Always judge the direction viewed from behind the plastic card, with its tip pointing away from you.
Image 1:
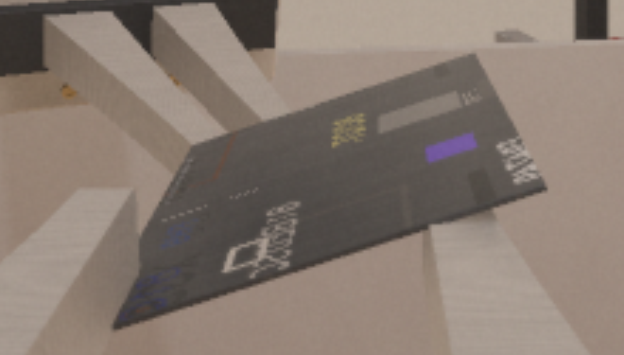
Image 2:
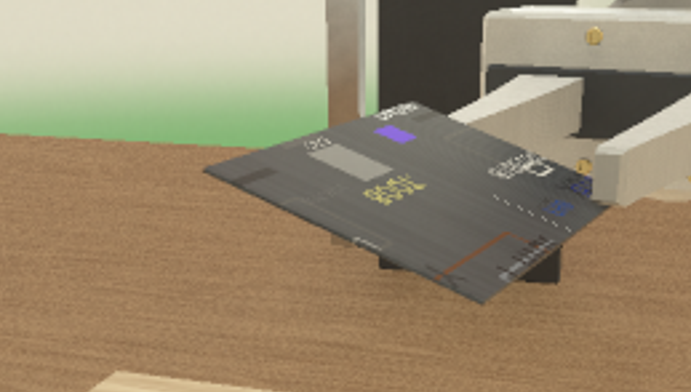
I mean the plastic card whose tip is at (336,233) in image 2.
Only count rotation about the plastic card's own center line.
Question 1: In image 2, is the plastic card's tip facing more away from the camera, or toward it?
toward
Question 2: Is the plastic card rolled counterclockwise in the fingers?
yes
